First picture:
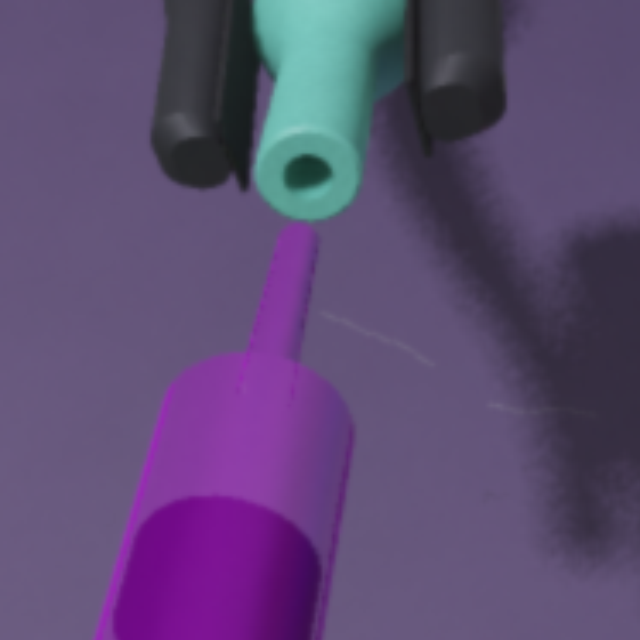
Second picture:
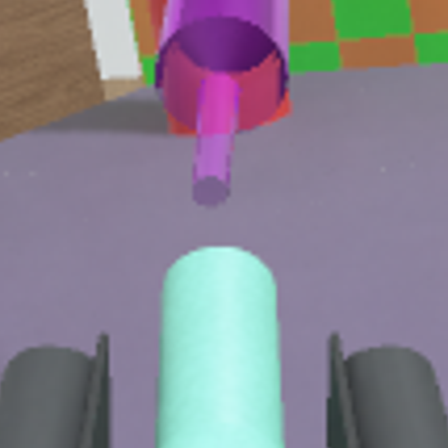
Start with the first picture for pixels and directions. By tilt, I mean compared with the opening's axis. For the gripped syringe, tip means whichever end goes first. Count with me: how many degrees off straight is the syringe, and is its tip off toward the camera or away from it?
5 degrees, toward the camera.
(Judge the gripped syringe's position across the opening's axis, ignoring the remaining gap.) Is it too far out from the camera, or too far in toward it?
Too far in toward the camera, 1.2 mm.
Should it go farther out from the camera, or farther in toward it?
Farther out from the camera, 1.2 mm.
